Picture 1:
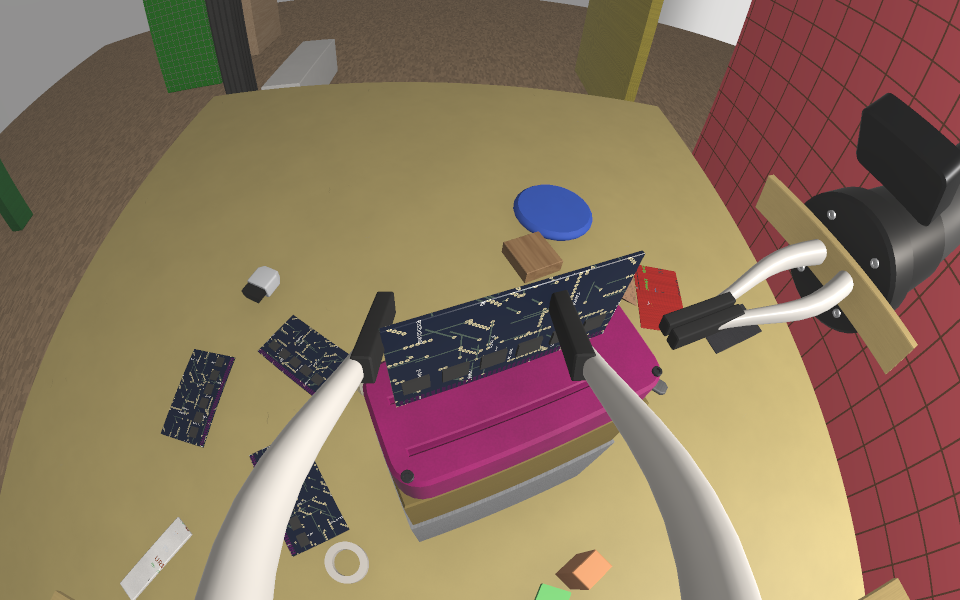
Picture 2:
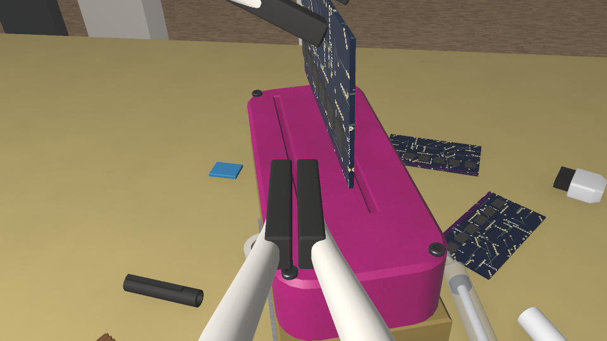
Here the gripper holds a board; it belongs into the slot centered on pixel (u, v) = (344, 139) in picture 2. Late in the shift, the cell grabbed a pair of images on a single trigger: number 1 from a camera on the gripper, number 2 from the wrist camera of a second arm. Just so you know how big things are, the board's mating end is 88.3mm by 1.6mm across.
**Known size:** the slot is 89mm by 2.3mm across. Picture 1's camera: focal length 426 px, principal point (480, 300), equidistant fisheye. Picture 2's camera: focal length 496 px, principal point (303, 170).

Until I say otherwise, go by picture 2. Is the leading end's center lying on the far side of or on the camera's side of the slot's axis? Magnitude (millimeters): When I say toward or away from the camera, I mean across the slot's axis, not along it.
2.4 mm to the camera's side
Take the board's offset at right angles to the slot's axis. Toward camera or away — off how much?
2.4 mm toward the camera.
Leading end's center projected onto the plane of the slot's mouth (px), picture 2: (325, 143)
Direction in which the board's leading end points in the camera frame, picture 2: [0.05, 0.81, 0.59]
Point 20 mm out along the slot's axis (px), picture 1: (499, 339)
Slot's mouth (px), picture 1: (493, 365)
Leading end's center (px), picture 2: (324, 119)
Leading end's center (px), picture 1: (507, 367)
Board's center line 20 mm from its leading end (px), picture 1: (515, 339)
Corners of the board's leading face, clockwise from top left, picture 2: (305, 73), (309, 73), (352, 184), (347, 185)
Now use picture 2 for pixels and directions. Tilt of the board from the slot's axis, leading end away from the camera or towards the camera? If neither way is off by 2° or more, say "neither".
neither
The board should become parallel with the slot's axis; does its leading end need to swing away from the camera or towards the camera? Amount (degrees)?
0°
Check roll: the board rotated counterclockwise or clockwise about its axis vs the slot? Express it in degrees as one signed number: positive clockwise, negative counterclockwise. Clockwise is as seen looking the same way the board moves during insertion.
0
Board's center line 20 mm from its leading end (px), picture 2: (323, 71)
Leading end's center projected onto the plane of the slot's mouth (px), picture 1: (503, 380)
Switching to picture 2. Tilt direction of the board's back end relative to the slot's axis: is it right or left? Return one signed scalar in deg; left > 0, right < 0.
0
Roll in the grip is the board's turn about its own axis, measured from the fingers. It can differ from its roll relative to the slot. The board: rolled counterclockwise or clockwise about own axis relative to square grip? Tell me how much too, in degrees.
22° counterclockwise
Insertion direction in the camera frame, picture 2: [0.05, 0.81, 0.59]
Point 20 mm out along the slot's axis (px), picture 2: (344, 95)
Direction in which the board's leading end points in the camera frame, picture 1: [-0.08, 0.61, 0.79]
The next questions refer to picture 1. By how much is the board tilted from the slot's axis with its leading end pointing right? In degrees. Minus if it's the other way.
0
